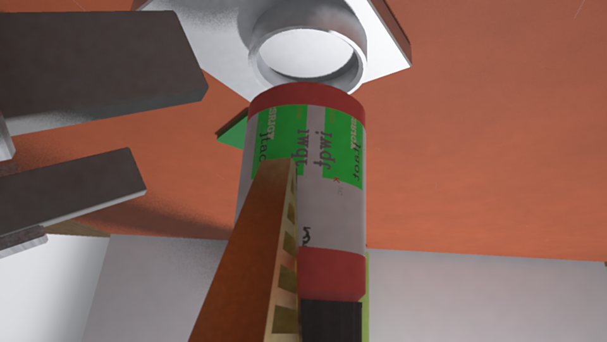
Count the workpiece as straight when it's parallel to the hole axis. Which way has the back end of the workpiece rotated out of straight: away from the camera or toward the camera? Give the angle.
Away from the camera, 2°
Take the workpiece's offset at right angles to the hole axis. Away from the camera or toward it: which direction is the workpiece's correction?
Away from the camera.
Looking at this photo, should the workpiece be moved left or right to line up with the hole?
It should be moved left.
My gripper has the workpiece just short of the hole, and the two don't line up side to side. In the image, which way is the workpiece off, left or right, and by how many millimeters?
Right, 1.1 mm
